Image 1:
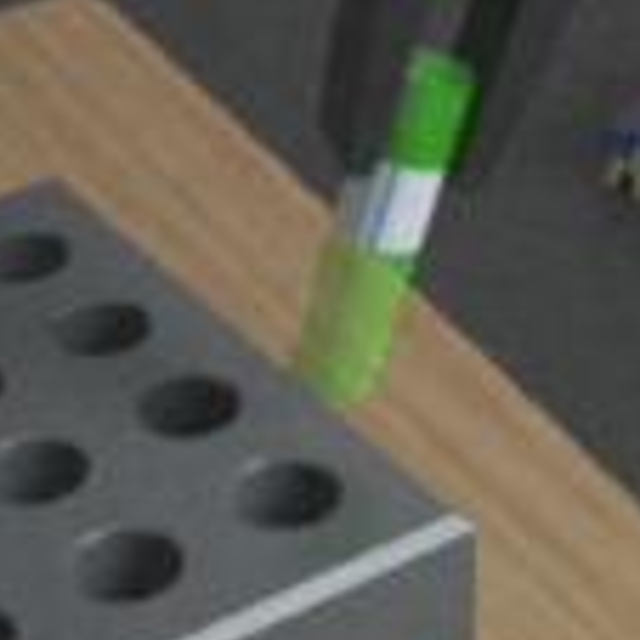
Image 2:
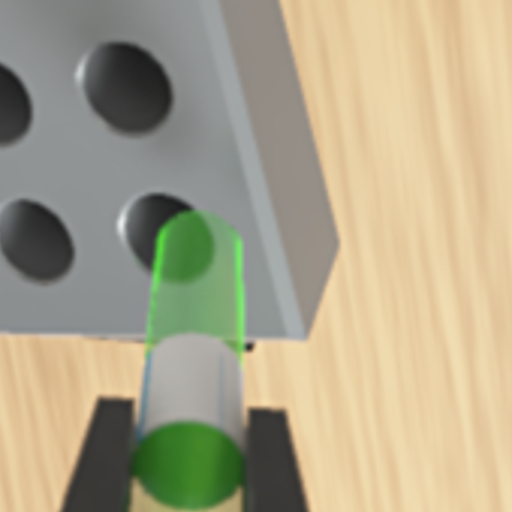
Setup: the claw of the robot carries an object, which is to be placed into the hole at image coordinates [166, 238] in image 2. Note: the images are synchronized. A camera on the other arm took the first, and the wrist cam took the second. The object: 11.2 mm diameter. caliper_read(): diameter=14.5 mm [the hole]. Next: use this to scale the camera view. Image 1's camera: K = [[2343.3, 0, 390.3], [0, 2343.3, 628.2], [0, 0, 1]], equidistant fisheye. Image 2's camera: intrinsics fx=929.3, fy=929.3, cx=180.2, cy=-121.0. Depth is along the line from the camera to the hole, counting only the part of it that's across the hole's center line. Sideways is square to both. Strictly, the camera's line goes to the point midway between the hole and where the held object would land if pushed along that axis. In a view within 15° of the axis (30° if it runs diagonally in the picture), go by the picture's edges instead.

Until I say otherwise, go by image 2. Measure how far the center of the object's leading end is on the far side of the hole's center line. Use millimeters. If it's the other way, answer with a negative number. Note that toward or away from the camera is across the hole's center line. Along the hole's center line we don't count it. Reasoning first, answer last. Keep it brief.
Image 2: tip at [199, 243], hole at [166, 238]
Image 1: tip at [327, 380], hole at [284, 492]
Let g be the gap along the axis, d the offset away from image 2's camera, and s the offset to the right in image 2
s ≈ 4.3 mm
In image 2 it looks -2.0 mm out along the axis: 0.65 g + 0.76 d - 0.02 s = -2.0
In image 1 it looks 14.3 mm out along the axis: 0.79 g - 0.61 d - 0.11 s = 14.3
Solving: g = 10.1 mm, d = -11.1 mm
Answer: -11.1
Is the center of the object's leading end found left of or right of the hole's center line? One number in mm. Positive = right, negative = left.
4.3
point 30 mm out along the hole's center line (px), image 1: [274, 300]
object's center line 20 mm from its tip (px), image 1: [369, 250]
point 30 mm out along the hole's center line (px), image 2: [74, 381]
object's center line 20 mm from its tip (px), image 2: [194, 354]
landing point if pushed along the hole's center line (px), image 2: [223, 202]
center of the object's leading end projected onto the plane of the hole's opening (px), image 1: [329, 442]
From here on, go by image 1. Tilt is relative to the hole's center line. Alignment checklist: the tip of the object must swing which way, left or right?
right
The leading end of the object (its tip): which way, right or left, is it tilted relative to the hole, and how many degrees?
Left, 18°
